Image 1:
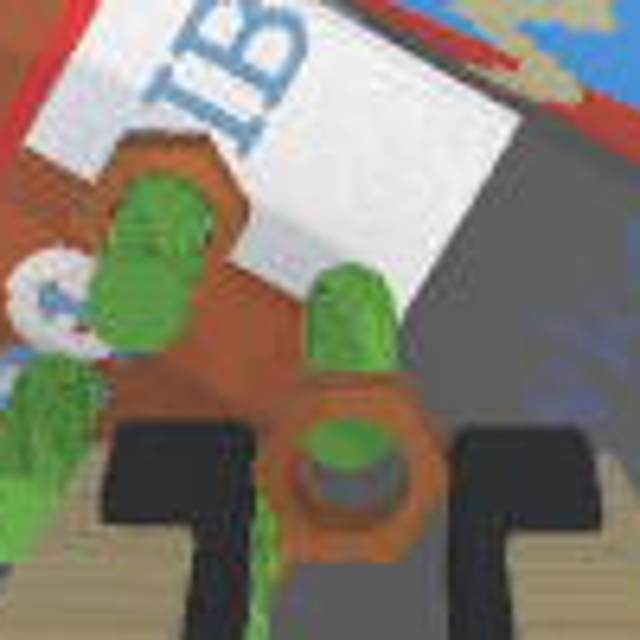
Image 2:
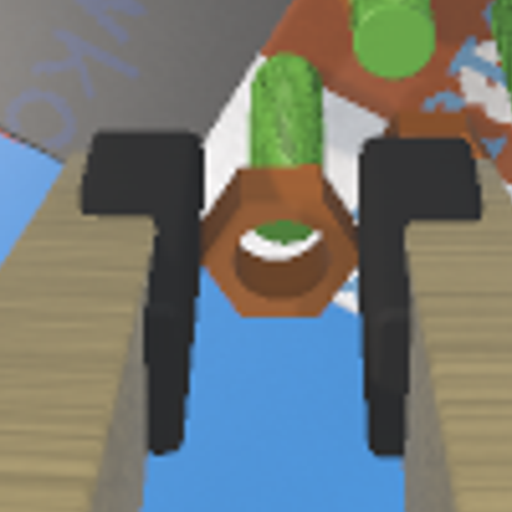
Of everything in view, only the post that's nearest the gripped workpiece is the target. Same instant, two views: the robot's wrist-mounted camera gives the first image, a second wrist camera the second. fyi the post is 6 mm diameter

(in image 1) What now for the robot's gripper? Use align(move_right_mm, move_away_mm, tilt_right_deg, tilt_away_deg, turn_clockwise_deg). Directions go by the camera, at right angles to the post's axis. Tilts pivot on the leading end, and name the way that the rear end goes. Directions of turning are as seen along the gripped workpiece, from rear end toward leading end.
align(-0.5, -0.7, 4, 6, 0)
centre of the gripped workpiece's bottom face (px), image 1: [355, 452]
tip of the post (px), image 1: [346, 423]
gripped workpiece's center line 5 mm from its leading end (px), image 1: [348, 476]
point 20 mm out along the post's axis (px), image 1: [342, 562]
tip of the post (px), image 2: [285, 210]
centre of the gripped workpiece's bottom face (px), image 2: [277, 220]
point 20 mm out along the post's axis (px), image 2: [282, 354]
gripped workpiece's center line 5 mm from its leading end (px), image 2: [281, 260]
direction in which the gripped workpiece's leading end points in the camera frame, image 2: [-0.04, -0.33, 0.94]
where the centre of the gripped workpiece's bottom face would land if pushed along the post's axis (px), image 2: [278, 202]
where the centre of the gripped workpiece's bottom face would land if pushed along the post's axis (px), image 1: [355, 434]
